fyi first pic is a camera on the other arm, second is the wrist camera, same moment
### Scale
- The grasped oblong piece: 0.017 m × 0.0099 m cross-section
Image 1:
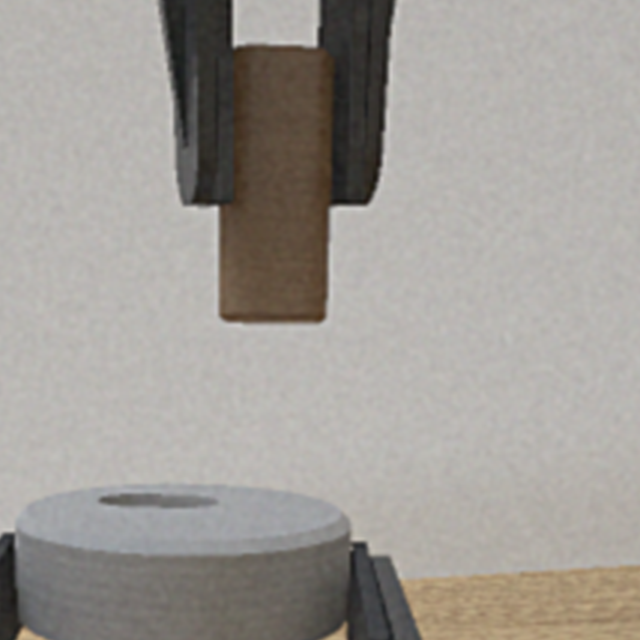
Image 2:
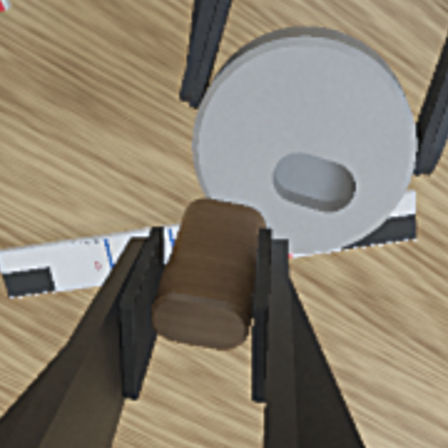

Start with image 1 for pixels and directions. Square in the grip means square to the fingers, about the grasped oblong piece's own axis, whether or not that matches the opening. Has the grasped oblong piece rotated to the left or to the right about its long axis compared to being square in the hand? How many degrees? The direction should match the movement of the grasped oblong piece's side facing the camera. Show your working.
Across its leading end, its midline runs from (223, 321) to (321, 323)
Square in the fingers, that would run from (225, 320) to (319, 323)
So it's rolled about 9° to the left
So: 9° left
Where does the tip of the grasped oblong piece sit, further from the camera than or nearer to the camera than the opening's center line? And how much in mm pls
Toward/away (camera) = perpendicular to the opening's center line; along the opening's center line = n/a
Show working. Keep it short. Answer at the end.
Image 1: leading end at (272, 322), opening at (158, 500)
Image 2: leading end at (225, 221), opening at (314, 183)
Let g be the gap along the axis, d the offset away from image 1's camera, and s the offset to the right in image 1
s ≈ 17.4 mm
In image 1 it looks 27.4 mm out along the axis: 0.99 g + 0.17 d - 0.01 s = 27.4
In image 2 it looks 8.0 mm out along the axis: 0.31 g + 0.92 d - 0.23 s = 8.0
Solving: g = 27.2 mm, d = 3.9 mm
So: 3.9 mm further
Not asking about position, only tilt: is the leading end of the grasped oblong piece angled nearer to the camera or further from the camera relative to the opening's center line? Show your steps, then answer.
If it were straight, the grasped oblong piece would be seen about 89° from end-on
It's seen about 95° from end-on
Its back end leans 95 - 89 = 6° further from the camera, so its leading end points nearer to the camera
So: Nearer
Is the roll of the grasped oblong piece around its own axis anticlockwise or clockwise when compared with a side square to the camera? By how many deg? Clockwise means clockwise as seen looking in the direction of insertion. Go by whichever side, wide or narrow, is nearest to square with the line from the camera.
7° anticlockwise
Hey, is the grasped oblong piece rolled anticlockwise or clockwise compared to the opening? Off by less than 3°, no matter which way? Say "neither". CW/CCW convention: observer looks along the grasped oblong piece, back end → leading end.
Anticlockwise
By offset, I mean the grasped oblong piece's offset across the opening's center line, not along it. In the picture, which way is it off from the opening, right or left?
right
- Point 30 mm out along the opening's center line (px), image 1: (158, 301)
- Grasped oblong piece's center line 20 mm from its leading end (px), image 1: (275, 184)
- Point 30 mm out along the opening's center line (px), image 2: (313, 230)
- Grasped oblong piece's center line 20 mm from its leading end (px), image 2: (212, 270)
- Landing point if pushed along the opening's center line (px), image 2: (236, 179)
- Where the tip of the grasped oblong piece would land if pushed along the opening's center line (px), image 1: (268, 498)
